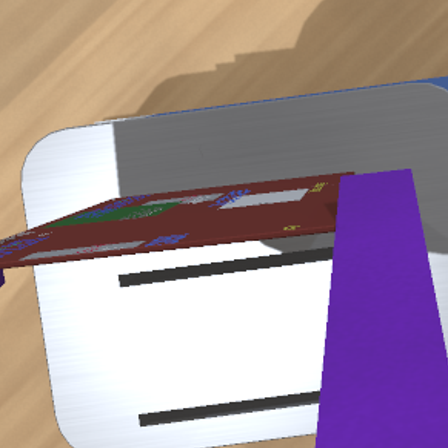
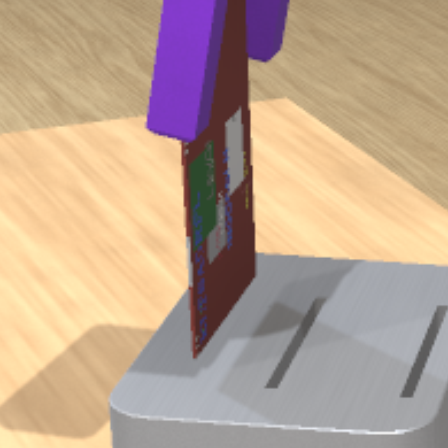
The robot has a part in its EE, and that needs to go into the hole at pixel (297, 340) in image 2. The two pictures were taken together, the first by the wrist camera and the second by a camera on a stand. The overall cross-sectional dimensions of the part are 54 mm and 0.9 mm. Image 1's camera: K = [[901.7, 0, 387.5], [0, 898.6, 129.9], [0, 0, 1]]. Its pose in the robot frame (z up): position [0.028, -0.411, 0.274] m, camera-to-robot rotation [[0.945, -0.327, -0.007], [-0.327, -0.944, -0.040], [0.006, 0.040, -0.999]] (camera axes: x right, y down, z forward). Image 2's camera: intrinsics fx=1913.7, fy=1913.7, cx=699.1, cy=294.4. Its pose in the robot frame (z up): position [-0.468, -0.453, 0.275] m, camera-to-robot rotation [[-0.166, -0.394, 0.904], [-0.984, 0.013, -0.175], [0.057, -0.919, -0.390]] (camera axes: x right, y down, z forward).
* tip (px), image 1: (234, 186)
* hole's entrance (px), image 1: (240, 265)
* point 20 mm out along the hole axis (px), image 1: (225, 283)
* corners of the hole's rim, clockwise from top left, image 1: (117, 274), (361, 243), (362, 255), (119, 287)
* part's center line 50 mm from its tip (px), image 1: (185, 215)
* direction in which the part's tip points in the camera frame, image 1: [-0.01, -0.03, 1.00]
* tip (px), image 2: (226, 315)
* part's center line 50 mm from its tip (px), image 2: (217, 127)
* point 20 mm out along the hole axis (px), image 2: (295, 267)
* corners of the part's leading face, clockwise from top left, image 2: (251, 277), (255, 277), (198, 357), (194, 356)
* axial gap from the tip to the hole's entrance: 4.8 mm
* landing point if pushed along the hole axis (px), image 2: (227, 332)
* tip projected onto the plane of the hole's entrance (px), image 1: (237, 184)
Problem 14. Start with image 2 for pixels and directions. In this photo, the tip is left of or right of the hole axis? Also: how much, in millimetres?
left, 17.4 mm
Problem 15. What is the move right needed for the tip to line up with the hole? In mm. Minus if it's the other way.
17.4
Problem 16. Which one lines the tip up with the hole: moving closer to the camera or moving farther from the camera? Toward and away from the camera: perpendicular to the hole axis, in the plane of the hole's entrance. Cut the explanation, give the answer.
closer
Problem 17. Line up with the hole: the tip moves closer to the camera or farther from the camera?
closer
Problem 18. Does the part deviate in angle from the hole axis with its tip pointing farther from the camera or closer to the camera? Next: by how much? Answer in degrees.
0 degrees
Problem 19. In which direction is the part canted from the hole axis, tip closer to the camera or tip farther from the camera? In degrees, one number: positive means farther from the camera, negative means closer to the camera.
0
